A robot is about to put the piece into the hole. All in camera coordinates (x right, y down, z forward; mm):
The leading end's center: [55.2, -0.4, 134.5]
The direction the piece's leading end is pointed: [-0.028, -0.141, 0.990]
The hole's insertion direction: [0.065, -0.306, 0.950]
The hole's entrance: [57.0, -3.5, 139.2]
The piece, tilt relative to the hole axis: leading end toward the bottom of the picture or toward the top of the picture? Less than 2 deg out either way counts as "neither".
down

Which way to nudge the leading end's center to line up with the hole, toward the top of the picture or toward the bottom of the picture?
up

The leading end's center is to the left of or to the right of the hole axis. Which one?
left

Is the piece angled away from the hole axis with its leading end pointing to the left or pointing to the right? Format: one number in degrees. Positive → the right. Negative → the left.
-5
